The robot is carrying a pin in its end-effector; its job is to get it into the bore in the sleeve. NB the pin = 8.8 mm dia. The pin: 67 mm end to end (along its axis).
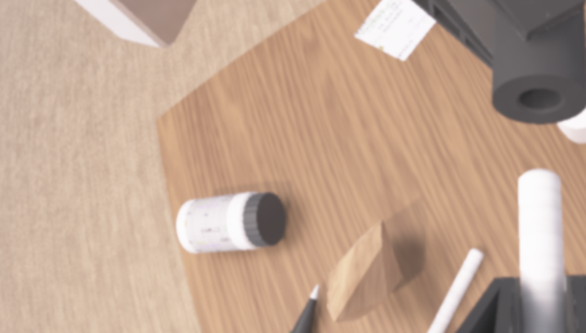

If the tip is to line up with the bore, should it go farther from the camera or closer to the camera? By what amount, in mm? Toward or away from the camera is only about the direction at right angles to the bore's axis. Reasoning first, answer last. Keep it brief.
Tip at (539, 175), bore at (540, 101)
Gap along the axis ≈ 19.6 mm
Pushed straight in, it lands at (539, 97)
Its miss has a component of 3.5 px closer to the camera
Scale that way ≈ 2.24 px/mm
Offset = 3.5 / 2.24 = 1.6 mm
So: Farther, 1.6 mm

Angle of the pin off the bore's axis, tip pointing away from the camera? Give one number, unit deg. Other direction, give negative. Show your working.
If it were straight, the pin would be seen about 66° from end-on
It's seen about 66° from end-on
Its rear end leans 66 - 66 = 0°
So: 0

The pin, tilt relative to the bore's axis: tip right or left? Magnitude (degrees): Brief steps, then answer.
Tip at (539, 175)
30 mm back along its center line: (543, 314)
If it were straight, that would be at (539, 314)
The difference has a component of 3.9 px right
At about 4.99 px/mm, that's 3.9 / 4.99 = 0.8 mm
Its rear end leans asin(0.8 / 30) = 2° that way, so its tip points left
So: Left, 2°
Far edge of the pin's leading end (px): (539, 182)
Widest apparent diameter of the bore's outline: 42 px
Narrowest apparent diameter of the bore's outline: 22 px
